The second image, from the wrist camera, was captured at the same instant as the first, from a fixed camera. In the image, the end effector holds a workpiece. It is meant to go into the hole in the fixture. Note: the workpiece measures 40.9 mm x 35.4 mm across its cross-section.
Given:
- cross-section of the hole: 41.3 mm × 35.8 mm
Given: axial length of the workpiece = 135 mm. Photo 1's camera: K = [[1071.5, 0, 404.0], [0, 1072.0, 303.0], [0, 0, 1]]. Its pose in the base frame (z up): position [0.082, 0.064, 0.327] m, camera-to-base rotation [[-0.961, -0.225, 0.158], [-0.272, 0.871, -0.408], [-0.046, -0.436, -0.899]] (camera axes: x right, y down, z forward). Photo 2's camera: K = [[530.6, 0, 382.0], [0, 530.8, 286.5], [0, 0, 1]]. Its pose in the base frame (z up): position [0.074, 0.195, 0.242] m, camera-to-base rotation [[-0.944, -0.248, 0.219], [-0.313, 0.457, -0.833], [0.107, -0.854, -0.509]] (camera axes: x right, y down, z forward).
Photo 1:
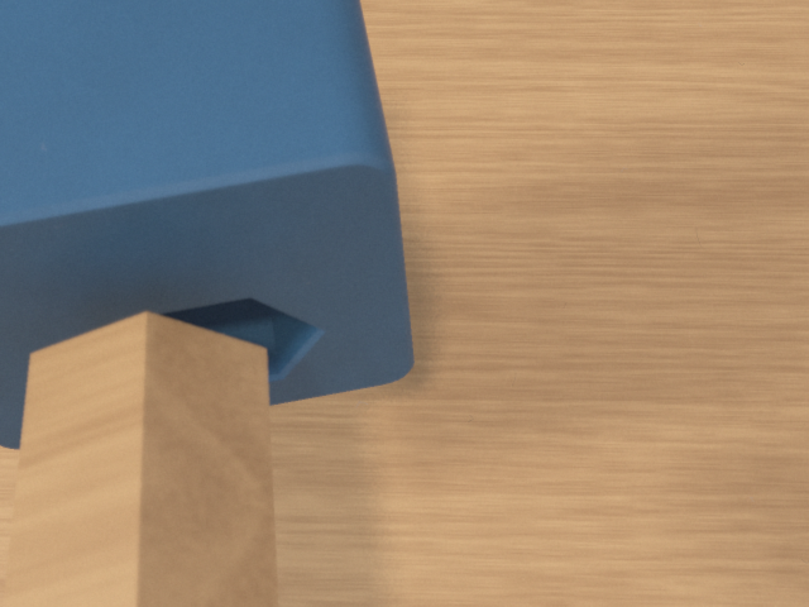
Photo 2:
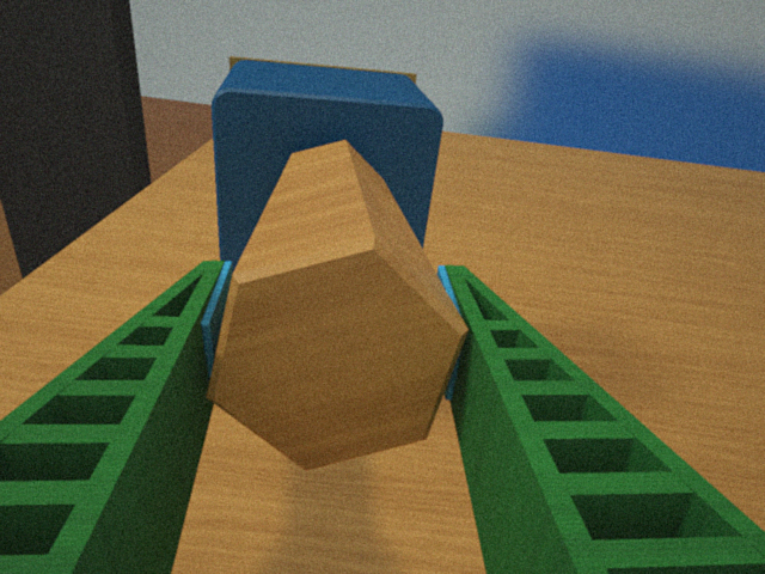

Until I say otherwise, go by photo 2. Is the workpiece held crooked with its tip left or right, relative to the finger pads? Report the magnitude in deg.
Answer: 1° left
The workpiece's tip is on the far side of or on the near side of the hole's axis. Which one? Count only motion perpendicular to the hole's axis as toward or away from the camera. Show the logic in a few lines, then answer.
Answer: Photo 2: tip at (331, 192), hole at (340, 230)
Photo 1: tip at (154, 380), hole at (210, 352)
Let g be the gap along the axis, d the offset away from photo 2's camera, and s the offset to the right in photo 2
s ≈ -1.4 mm
In photo 2 it looks -15.0 mm out along the axis: 0.43 g + 0.9 d + 0.01 s = -15.0
In photo 1 it looks 3.6 mm out along the axis: 0.91 g + 0.39 d - 0.15 s = 3.6
Solving: g = 13.7 mm, d = -23.2 mm
Final answer: Near side
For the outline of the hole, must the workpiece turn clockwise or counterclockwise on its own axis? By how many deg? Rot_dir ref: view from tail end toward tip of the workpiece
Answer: 18° clockwise
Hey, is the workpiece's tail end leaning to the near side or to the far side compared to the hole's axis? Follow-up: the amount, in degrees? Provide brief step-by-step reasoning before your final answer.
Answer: Tip at (331, 192)
50 mm back along its center line: (332, 225)
If it were straight, that would be at (339, 252)
The difference has a component of 27.2 px to the near side
At about 2.99 px/mm, that's 27.2 / 2.99 = 9.1 mm
Its tail end leans asin(9.1 / 50) = 10° that way, so its tip points to the far side
Final answer: 10° to the near side
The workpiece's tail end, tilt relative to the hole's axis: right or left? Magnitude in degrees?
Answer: 1° left
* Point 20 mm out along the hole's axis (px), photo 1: (221, 453)
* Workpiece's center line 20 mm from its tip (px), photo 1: (151, 492)
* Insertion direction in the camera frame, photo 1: [-0.18, -0.88, 0.44]
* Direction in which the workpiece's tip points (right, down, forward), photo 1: [-0.11, -0.80, 0.59]
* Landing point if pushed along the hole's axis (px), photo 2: (329, 179)
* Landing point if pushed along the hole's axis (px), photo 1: (148, 305)
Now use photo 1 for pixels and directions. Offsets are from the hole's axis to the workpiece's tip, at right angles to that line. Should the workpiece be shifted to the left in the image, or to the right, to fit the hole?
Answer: It should be shifted to the right.
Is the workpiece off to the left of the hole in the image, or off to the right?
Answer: It's off to the left.
